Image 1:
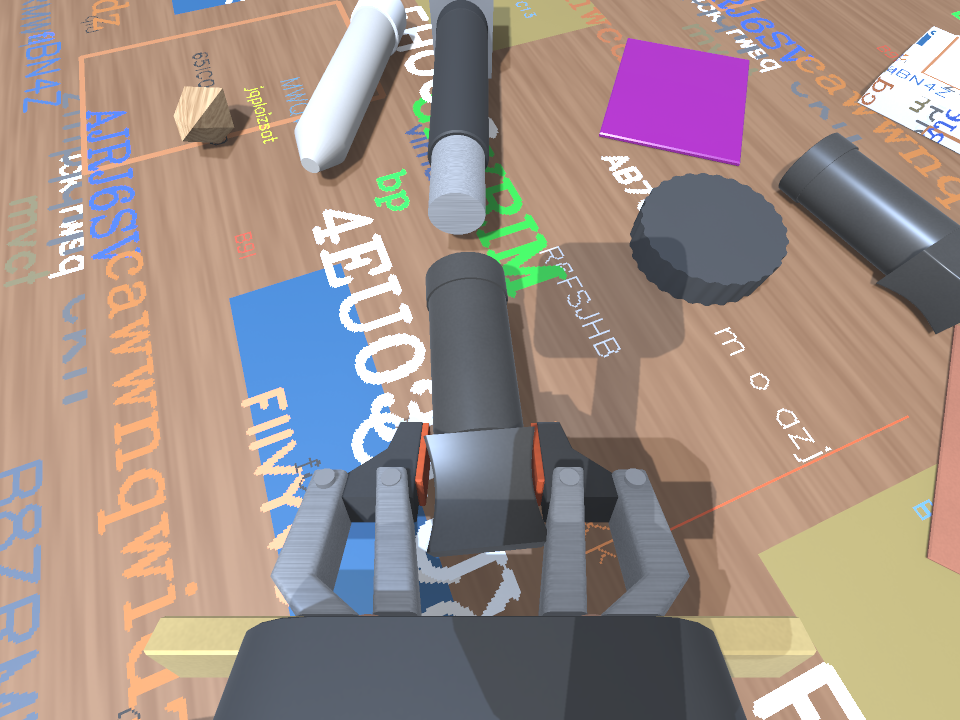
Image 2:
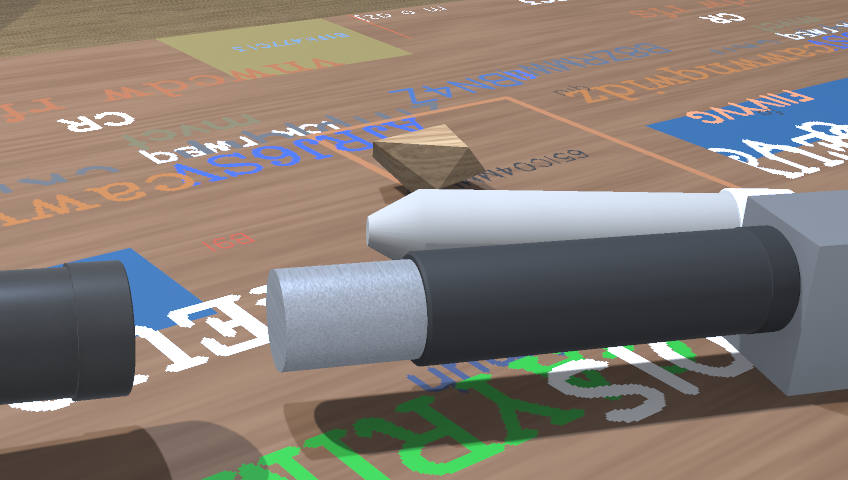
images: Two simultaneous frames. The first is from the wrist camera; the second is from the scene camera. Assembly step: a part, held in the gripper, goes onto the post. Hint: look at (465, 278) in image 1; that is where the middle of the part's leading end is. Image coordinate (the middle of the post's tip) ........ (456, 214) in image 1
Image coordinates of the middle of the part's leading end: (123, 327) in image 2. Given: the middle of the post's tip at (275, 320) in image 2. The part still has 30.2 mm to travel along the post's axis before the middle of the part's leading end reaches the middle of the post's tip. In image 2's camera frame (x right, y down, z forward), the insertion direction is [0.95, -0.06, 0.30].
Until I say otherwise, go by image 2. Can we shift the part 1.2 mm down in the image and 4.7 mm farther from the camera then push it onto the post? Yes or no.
No. Tilt the part's tail end 6 deg farther from the camera, pivoting on its leading end. Then make that move, and push it straight on.
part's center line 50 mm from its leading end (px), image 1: (477, 423)
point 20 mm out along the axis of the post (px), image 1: (455, 259)
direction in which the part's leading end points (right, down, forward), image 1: [-0.09, -0.88, 0.46]
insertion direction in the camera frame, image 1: [0.00, -0.91, 0.42]
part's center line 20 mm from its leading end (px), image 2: (13, 336)
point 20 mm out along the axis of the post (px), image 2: (175, 329)
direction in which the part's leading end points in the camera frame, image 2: [0.92, -0.05, 0.40]
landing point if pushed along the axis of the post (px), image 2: (279, 314)
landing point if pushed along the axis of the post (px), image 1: (466, 208)
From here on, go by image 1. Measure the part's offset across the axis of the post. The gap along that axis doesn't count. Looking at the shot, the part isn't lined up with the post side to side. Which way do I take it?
Left
